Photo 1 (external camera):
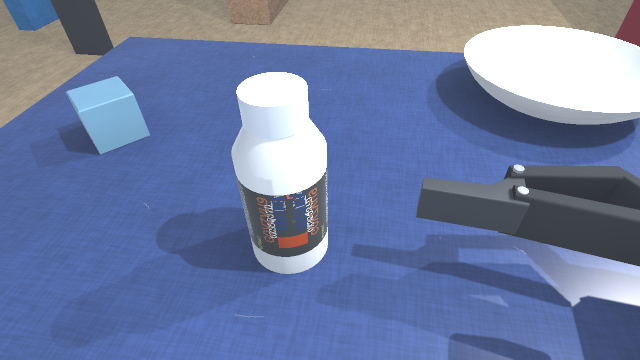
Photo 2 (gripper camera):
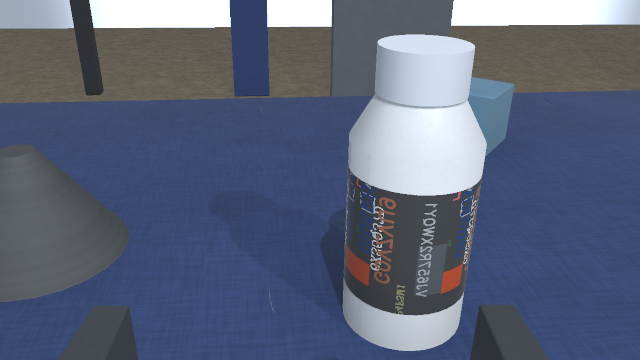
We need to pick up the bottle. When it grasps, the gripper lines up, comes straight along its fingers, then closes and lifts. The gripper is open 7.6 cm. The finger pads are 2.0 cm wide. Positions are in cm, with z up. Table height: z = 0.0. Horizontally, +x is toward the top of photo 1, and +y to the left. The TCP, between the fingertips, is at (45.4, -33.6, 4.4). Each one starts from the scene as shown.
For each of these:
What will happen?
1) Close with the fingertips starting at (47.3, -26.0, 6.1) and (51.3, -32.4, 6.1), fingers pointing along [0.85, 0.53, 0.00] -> It slips out as the fingers close.
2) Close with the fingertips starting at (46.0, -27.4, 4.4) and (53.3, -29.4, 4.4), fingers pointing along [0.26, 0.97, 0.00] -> It's held firmly, and lifts cleanly.
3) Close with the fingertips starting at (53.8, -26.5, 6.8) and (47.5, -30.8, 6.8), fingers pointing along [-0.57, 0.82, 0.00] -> It's held firmly, and lifts cleanly.
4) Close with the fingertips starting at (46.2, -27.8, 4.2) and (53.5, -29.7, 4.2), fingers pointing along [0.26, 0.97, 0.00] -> It's held firmly, and lifts cleanly.
